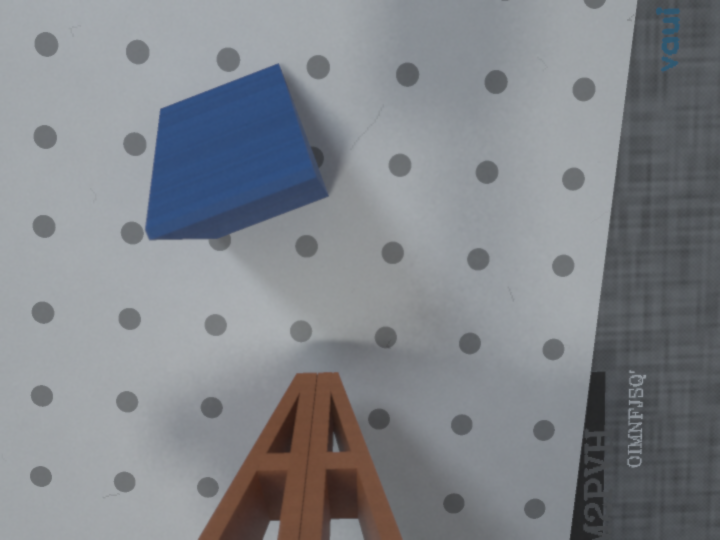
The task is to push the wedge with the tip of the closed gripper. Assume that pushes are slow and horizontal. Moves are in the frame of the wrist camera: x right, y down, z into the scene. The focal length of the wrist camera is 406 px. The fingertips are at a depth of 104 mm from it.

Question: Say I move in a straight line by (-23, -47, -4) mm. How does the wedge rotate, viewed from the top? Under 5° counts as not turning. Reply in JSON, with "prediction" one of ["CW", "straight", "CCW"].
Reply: {"prediction": "CW"}
